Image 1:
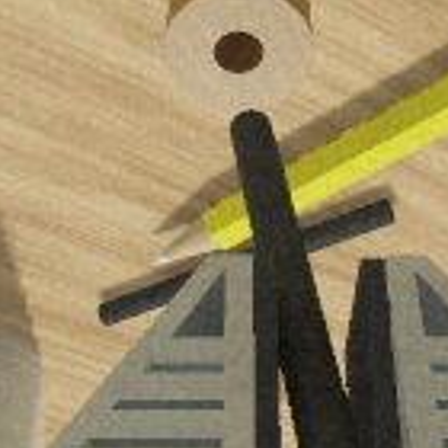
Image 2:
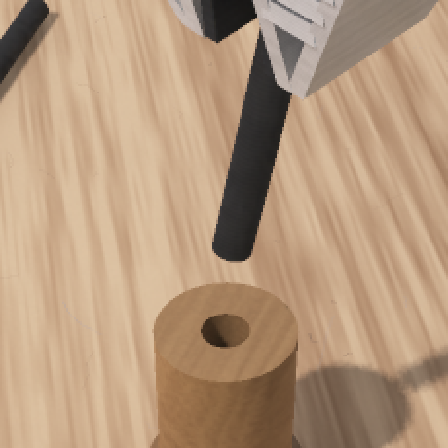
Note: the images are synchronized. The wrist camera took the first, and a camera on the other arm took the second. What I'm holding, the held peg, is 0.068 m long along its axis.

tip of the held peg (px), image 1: [250, 127]
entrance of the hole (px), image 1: [238, 52]
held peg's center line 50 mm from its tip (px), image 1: [326, 435]
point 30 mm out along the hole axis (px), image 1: [238, 207]
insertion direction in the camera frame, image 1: [0.00, -0.75, 0.66]
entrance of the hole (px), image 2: [225, 330]
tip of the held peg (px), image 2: [232, 248]
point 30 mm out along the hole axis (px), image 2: [226, 148]
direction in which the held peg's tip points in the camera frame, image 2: [-0.13, 0.63, 0.76]
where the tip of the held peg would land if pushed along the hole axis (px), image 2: [231, 336]
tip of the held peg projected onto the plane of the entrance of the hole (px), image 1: [249, 53]
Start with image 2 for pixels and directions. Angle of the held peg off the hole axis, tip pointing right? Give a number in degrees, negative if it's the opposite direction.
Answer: -10
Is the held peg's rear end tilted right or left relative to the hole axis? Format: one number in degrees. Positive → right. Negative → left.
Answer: 10
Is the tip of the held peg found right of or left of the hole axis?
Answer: right
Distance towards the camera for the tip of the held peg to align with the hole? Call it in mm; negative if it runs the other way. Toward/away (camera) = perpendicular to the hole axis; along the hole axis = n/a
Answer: -1
